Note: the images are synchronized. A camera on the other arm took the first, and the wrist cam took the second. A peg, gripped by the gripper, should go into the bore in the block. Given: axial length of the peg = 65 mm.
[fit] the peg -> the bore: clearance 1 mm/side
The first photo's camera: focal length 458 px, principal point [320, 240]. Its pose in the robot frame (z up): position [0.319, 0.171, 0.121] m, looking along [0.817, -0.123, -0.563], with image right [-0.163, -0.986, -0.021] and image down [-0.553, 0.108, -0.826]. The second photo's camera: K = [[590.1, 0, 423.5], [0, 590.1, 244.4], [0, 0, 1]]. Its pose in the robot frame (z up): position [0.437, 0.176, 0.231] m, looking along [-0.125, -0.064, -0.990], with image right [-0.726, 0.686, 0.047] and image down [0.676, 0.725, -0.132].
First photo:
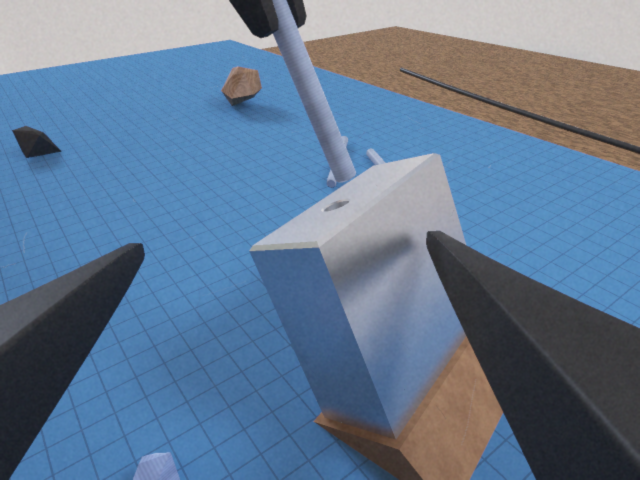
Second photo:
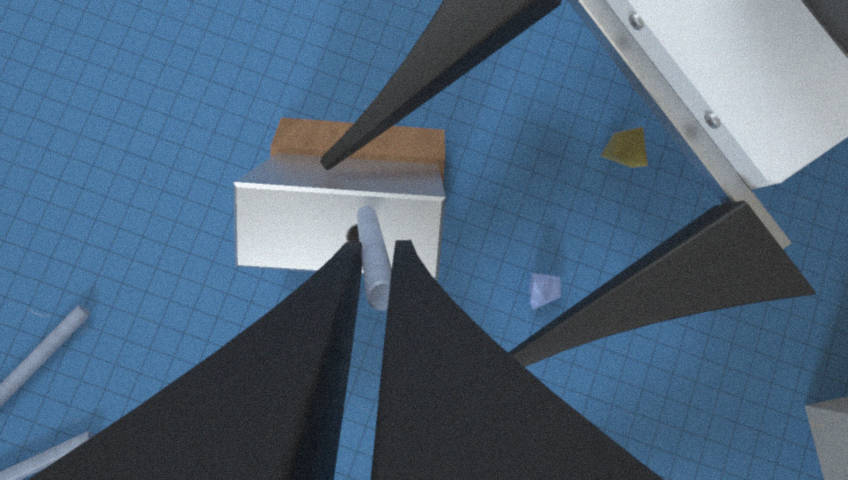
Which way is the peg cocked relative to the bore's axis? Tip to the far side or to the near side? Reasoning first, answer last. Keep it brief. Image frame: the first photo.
If it were straight, the peg would be seen about 79° from end-on
It's seen about 72° from end-on
Its rear end leans 79 - 72 = 7° to the near side, so its tip points to the far side
So: far side
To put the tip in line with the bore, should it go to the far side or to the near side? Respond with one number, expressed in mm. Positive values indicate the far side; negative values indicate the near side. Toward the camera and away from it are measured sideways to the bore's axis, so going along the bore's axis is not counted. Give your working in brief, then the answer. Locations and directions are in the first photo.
The first photo: tip at [346, 178], bore at [335, 205]
The second photo: tip at [366, 215], bore at [360, 237]
Let g be the gap along the axis, d the offset away from the first photo's camera, and s the offset to the right in the first photo
s ≈ 5.1 mm
In the first photo it looks 5.4 mm out along the axis: 0.97 g + 0.24 d = 5.4
In the second photo it looks -6.3 mm out along the axis: 0.3 g + 0.79 d - 0.53 s = -6.3
Solving: g = 7.4 mm, d = -7.4 mm
So: 7.4
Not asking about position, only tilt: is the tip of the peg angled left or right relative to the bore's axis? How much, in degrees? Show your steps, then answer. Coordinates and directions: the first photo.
Tip at [346, 178]
30 mm back along its center line: [298, 62]
If it were straight, that would be at [303, 59]
The difference has a component of 6.3 px left
At about 4.33 px/mm, that's 6.3 / 4.33 = 1.5 mm
Its rear end leans asin(1.5 / 30) = 3° that way, so its tip points right
So: 3 degrees right
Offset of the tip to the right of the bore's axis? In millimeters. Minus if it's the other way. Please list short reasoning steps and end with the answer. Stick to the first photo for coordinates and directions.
Tip at [346, 178], bore at [335, 205]
Gap along the axis ≈ 7.4 mm
Pushed straight in, it lands at [356, 204]
Its miss has a component of 19.1 px right
Scale that way ≈ 3.75 px/mm
Offset = 19.1 / 3.75 = 5.1 mm
So: 5.1
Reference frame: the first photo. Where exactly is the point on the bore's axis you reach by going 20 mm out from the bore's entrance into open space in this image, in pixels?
[309, 135]
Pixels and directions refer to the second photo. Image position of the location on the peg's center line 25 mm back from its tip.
[371, 238]
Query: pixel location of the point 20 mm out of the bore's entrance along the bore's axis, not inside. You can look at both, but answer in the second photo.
[353, 258]
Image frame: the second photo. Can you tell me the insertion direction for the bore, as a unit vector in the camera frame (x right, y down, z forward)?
[-0.02, -0.30, 0.95]
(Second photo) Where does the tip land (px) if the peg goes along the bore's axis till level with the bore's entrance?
[368, 209]
